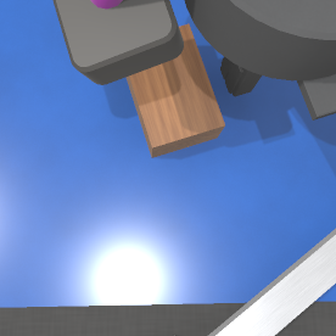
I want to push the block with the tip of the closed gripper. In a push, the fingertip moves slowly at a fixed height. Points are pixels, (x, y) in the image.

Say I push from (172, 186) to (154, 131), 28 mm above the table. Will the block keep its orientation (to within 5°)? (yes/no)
no
